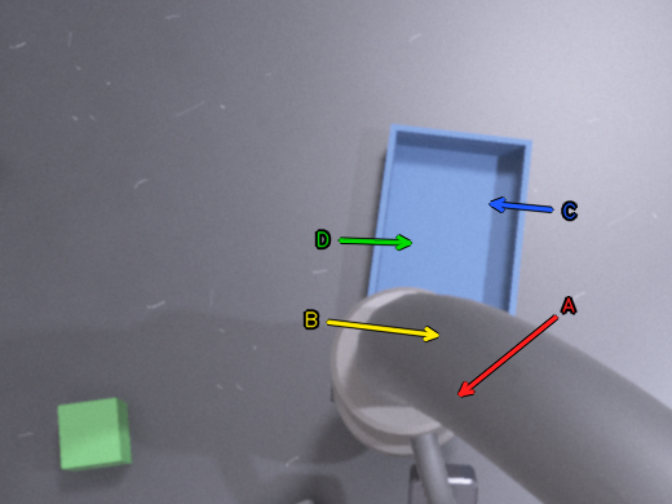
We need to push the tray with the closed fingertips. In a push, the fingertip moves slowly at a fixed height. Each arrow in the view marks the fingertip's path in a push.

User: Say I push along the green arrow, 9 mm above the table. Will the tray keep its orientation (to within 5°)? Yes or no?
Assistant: Yes
